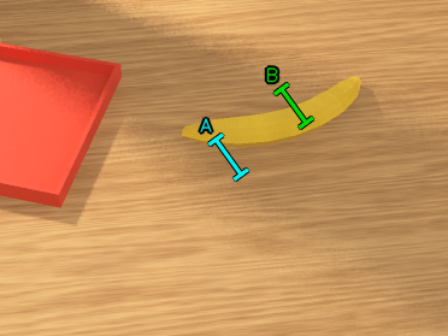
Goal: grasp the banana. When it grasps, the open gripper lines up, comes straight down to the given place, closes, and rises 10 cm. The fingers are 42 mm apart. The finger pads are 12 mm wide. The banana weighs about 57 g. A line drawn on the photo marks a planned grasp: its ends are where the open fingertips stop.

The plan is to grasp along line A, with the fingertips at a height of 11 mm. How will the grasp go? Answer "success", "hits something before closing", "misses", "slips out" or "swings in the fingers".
hits something before closing
